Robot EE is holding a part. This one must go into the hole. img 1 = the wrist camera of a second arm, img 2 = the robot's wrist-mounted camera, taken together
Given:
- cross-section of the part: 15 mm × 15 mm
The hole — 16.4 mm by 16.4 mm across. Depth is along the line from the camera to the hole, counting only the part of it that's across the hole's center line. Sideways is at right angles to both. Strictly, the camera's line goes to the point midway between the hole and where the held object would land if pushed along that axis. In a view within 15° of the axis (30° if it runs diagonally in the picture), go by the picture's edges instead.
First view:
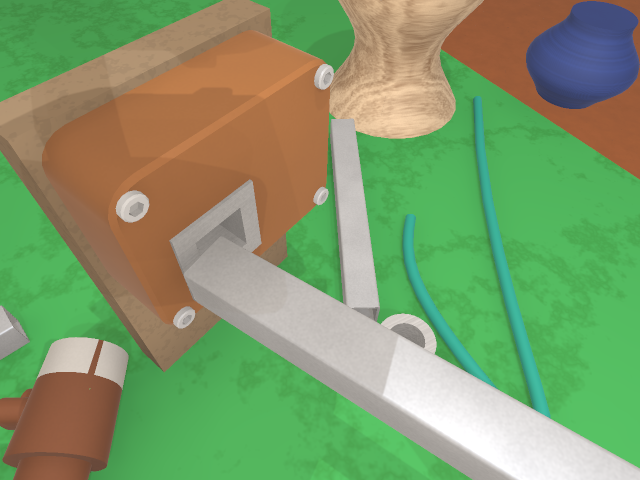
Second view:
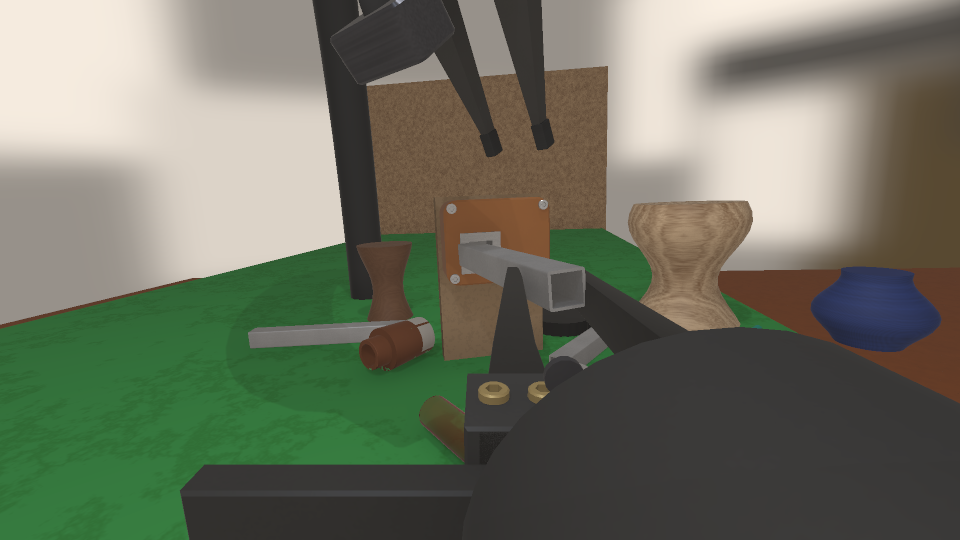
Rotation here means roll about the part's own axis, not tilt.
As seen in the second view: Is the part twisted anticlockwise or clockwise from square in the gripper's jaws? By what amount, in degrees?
5 degrees anticlockwise
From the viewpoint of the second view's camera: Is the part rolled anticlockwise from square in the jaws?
Yes
